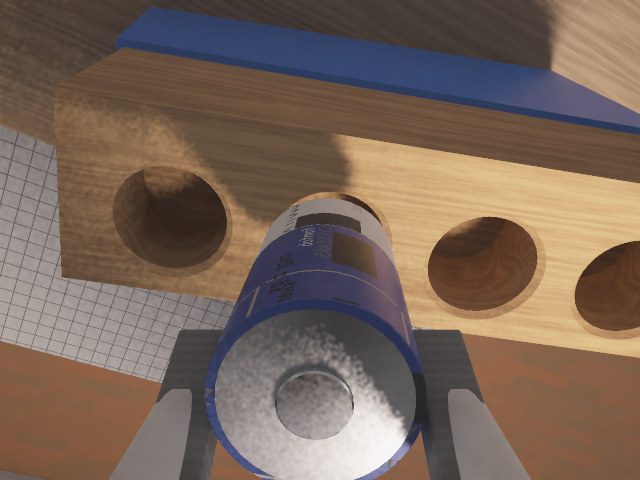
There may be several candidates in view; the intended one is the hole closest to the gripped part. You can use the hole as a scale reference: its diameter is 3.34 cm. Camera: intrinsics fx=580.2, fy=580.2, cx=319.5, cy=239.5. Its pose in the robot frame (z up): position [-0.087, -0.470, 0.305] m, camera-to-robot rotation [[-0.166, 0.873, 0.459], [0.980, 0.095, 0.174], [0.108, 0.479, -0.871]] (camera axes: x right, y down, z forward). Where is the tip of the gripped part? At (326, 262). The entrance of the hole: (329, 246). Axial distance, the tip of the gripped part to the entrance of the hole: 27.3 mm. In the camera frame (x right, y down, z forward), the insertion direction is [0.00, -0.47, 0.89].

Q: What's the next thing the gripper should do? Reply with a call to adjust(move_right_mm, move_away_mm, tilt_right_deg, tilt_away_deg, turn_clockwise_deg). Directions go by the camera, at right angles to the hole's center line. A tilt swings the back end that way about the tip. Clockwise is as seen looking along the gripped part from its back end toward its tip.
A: adjust(0.9, 10.2, 2, 10, 0)
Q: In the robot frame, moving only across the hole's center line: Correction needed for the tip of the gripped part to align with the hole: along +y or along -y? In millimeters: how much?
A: 3 mm +y
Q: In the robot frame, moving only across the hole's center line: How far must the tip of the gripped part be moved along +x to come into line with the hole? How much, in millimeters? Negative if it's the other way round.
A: 10
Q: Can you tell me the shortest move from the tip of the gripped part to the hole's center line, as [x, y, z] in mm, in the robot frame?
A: [9.8, 2.8, 0.3]
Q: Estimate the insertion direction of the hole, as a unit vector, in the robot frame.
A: [0.00, 0.11, -0.99]
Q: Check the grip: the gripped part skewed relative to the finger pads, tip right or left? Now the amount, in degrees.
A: 2 degrees right
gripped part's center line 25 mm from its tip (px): (323, 303)
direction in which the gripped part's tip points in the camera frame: [0.04, -0.30, 0.95]
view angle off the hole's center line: 28 degrees
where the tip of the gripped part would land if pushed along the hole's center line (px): (325, 215)
